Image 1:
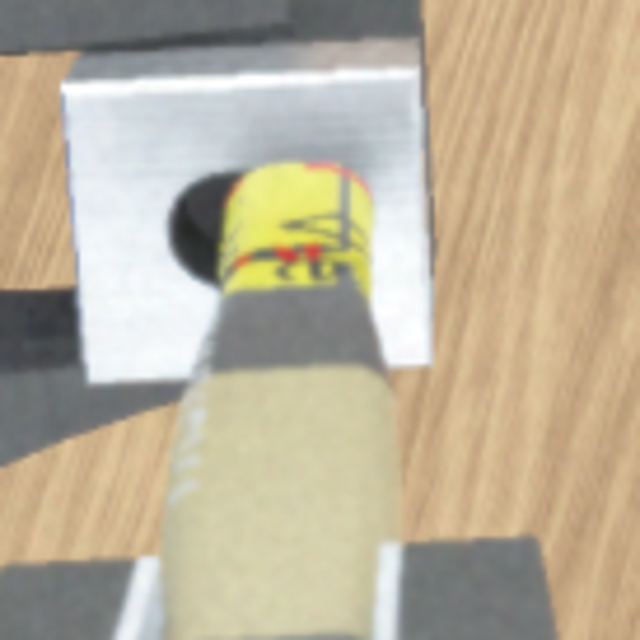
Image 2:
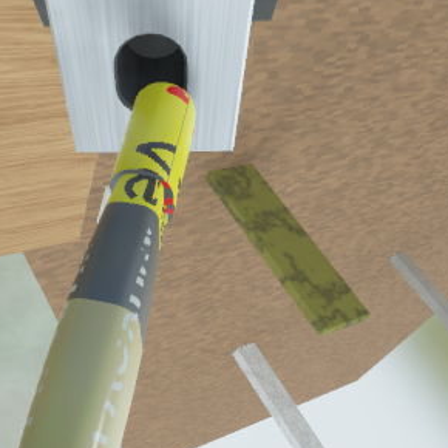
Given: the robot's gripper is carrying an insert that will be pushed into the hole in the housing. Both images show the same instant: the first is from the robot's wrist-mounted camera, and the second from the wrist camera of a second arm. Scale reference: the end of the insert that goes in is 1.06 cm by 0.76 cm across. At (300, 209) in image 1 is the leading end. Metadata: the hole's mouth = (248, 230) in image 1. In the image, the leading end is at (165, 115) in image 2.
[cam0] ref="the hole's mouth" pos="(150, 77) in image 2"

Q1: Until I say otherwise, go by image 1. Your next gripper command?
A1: Swing the insert's back end 4 degrees to the left and 10 degrees nearer to the camera, pivoting on its leading end. Shift the insert 3.3 mm to the left and 3.0 mm further from the camera. Then guide it straight in.
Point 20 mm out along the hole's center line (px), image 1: (225, 312)
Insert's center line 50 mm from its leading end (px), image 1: (279, 597)
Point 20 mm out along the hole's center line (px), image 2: (143, 210)
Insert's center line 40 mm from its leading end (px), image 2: (83, 410)
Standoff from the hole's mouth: 1.9 mm
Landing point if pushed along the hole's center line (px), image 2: (166, 104)
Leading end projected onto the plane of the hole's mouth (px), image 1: (302, 202)
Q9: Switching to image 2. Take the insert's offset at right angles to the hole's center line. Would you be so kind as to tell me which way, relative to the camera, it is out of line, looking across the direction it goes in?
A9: Away from the camera
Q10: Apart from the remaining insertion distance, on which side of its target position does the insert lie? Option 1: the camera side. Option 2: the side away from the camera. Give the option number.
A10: 2
